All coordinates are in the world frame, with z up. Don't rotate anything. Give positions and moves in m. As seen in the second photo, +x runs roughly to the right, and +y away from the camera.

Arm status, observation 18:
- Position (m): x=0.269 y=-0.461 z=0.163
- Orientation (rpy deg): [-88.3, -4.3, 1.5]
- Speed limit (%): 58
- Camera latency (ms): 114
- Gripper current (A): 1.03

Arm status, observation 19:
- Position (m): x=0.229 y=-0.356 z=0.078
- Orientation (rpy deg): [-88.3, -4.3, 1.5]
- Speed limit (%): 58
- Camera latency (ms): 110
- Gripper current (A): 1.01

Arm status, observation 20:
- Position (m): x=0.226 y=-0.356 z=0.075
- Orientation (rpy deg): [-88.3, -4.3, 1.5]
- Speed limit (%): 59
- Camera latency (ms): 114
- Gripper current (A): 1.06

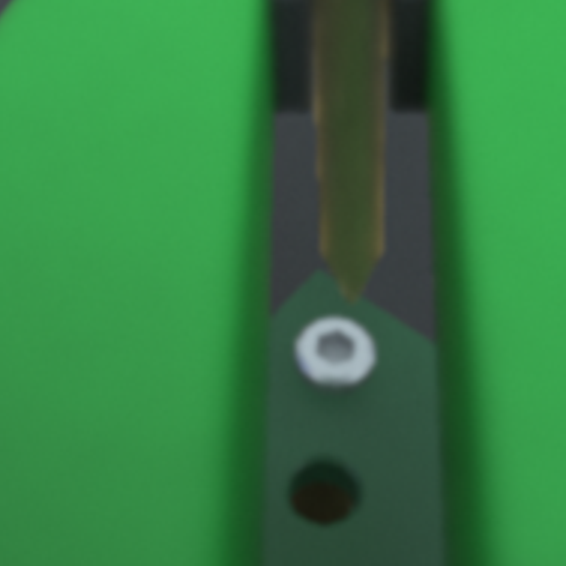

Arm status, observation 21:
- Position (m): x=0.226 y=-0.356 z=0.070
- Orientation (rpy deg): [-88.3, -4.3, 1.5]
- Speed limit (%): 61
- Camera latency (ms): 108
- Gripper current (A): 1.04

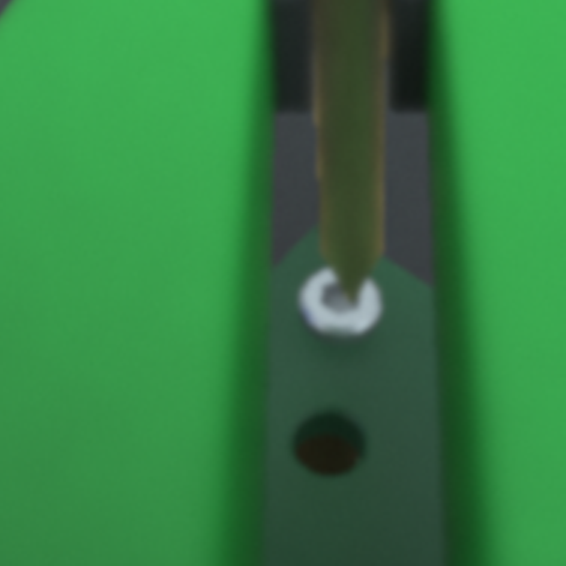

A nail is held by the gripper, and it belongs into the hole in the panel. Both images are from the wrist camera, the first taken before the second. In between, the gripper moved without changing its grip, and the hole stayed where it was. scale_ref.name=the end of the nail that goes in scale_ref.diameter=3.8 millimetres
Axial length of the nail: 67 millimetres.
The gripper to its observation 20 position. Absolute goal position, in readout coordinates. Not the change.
x=0.226 y=-0.356 z=0.075

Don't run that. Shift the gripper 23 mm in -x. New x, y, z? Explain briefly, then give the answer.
Now at x=0.226 y=-0.356 z=0.070
Move by x=-0.023 y=0.000 z=0.000
x: 0.226 - 0.023 = 0.203
y: -0.356 + 0.000 = -0.356
z: 0.070 + 0.000 = 0.070
=> x=0.203 y=-0.356 z=0.070

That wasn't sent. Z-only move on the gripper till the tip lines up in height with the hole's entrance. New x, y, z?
x=0.226 y=-0.356 z=0.065
